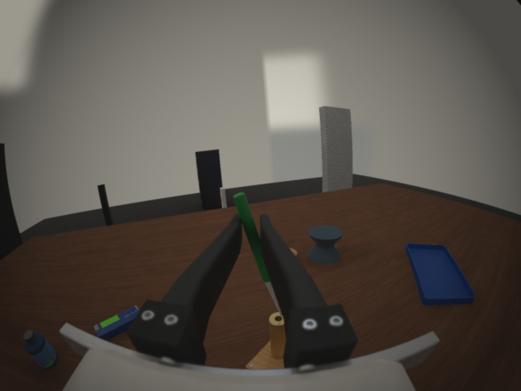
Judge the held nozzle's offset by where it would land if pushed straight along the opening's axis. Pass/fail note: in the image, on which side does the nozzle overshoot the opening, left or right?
Right
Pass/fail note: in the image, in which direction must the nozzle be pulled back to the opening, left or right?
Left
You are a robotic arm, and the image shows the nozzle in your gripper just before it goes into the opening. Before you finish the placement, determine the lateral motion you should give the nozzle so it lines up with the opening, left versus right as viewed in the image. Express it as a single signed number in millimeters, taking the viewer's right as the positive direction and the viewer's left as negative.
-2.9 mm
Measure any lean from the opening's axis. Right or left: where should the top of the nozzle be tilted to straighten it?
right
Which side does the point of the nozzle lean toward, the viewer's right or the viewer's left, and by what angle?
The viewer's right, 13.1°
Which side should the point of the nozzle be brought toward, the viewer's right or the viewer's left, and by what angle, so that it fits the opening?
The viewer's left, 13.1°
